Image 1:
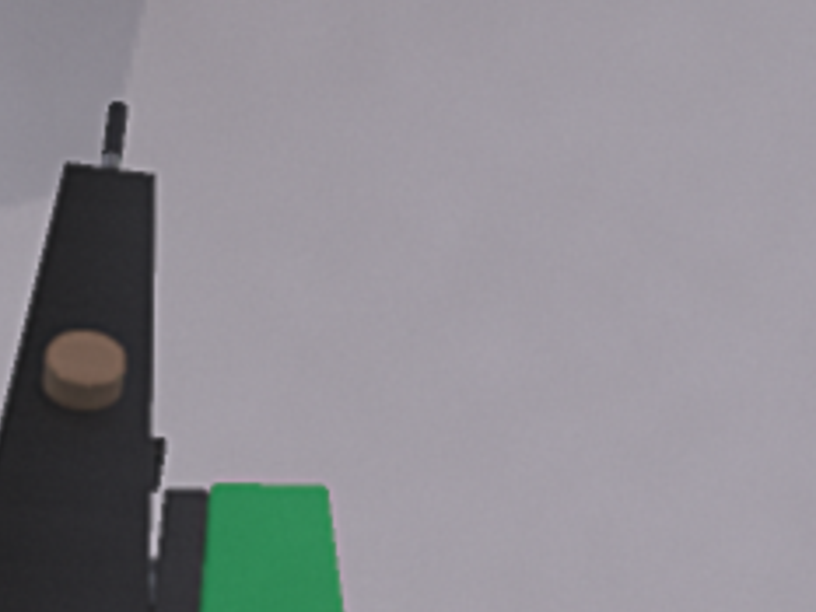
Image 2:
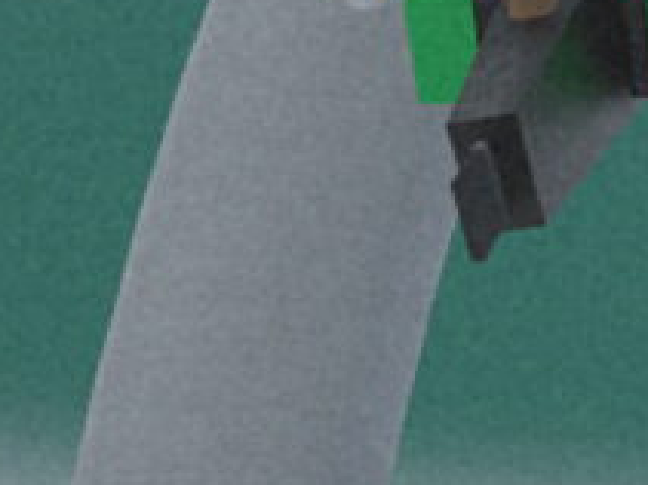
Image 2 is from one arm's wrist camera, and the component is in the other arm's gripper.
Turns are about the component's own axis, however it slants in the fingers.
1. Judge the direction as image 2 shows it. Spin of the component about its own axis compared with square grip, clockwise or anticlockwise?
Anticlockwise
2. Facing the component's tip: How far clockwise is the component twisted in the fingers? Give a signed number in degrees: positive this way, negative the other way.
-9
